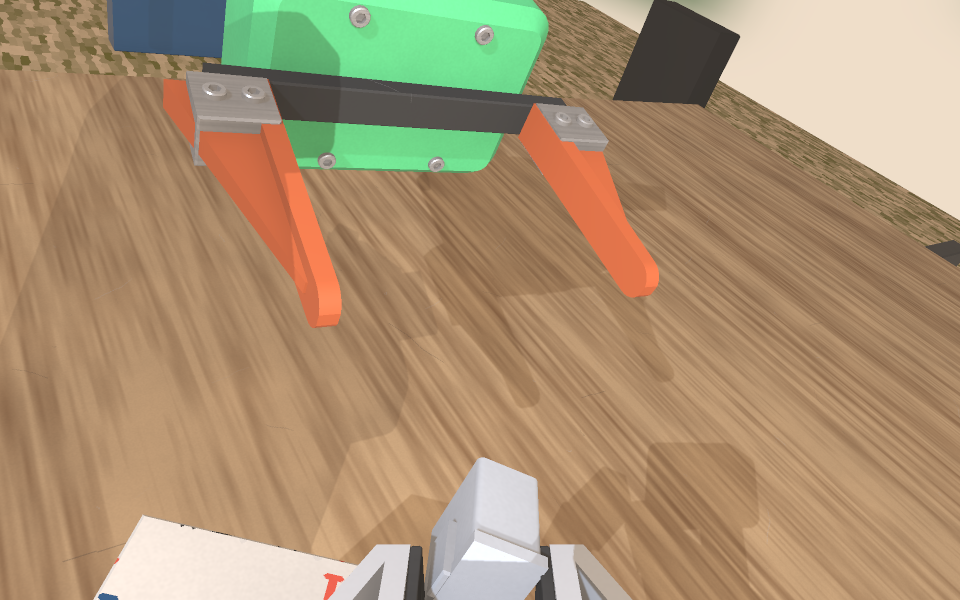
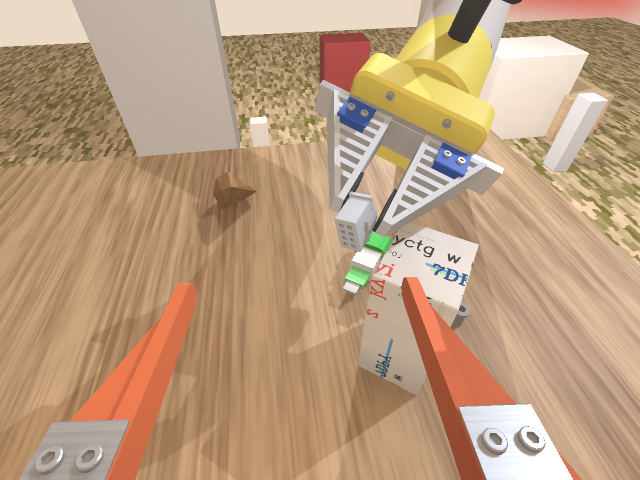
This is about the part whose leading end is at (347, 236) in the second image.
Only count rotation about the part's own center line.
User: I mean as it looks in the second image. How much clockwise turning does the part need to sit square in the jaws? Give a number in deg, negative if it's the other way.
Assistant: 26
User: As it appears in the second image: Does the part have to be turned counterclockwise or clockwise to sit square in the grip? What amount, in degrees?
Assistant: 26 deg clockwise
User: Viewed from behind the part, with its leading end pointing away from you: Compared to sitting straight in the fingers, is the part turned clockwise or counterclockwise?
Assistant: clockwise
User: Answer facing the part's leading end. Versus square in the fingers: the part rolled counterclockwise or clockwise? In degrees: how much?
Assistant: 26 deg counterclockwise
